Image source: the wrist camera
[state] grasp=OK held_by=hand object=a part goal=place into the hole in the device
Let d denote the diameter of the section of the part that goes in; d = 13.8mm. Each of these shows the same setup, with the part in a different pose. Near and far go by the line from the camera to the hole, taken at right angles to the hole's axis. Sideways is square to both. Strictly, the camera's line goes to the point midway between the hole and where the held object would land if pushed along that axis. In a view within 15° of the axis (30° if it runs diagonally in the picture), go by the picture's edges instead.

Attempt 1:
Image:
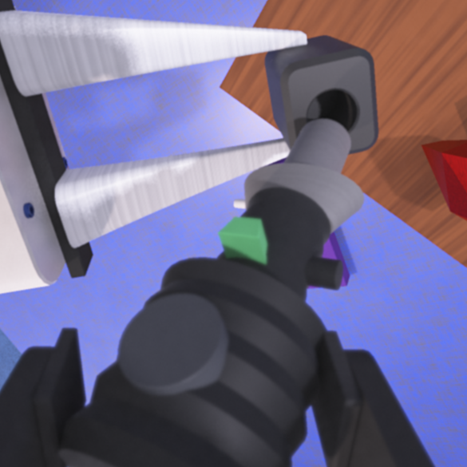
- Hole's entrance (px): (332, 115)
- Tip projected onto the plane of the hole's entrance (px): (317, 130)
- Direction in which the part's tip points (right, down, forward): [0.42, -0.64, 0.65]
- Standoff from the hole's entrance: 0.0095 m

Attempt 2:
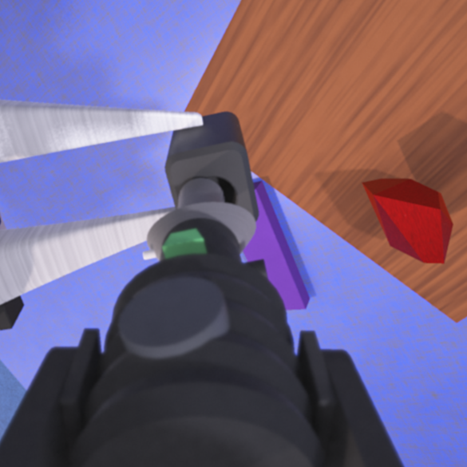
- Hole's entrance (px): (214, 198)
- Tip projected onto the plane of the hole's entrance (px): (201, 194)
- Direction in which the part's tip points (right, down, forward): [-0.02, -0.41, 0.91]
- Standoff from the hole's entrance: 0.0027 m

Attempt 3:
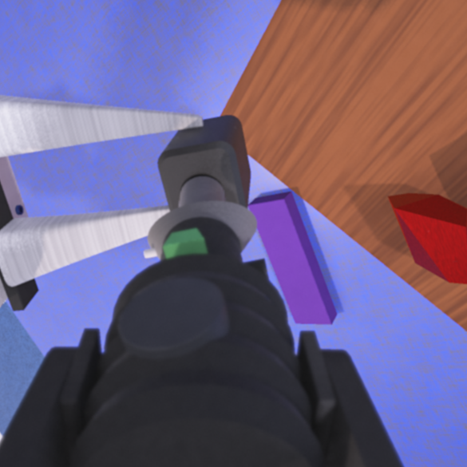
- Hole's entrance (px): (203, 195)
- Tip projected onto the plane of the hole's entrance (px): (206, 185)
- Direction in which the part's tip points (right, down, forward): [-0.01, -0.42, 0.91]
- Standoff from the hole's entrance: 0.0090 m

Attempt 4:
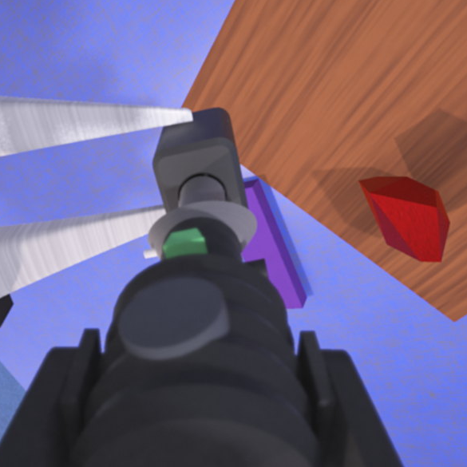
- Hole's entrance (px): (202, 195)
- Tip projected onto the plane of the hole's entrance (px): (202, 195)
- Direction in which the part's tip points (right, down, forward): [-0.01, -0.42, 0.91]
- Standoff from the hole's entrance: 0.0007 m

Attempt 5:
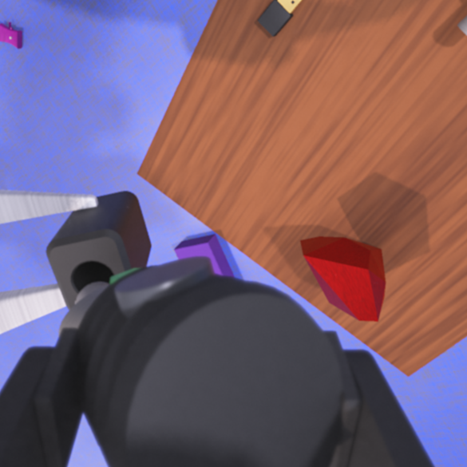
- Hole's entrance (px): (93, 280)
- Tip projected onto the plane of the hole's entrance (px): (107, 280)
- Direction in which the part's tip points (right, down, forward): [-0.43, 0.05, 0.90]
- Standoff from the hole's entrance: 0.0139 m

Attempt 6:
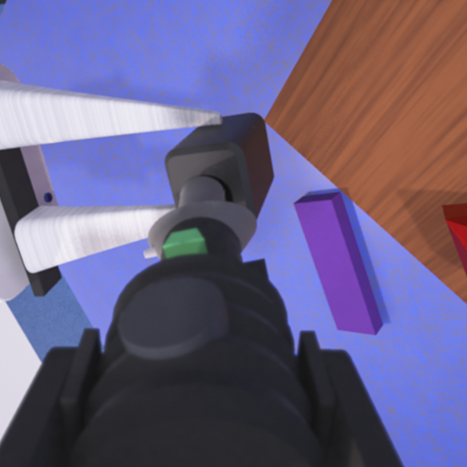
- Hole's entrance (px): (209, 197)
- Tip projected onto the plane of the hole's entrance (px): (204, 193)
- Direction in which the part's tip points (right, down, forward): [-0.01, -0.42, 0.91]
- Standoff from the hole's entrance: 0.0020 m

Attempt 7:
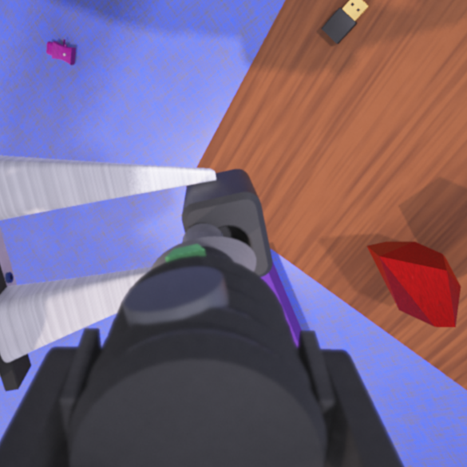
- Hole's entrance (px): (229, 247)
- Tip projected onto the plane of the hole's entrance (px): (203, 241)
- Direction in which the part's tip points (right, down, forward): [-0.01, -0.21, 0.98]
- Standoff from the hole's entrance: 0.0018 m

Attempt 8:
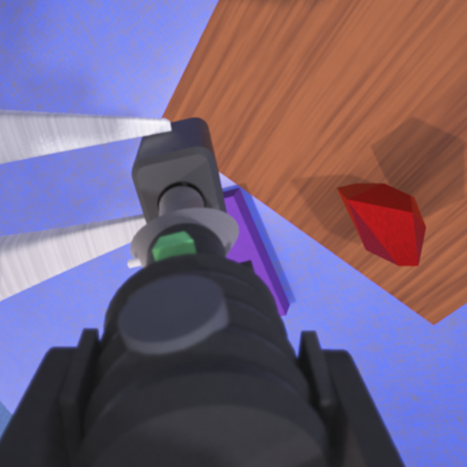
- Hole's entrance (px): (181, 203)
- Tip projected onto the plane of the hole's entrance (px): (181, 204)
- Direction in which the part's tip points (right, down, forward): [-0.10, -0.38, 0.92]
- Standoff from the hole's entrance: 0.0018 m
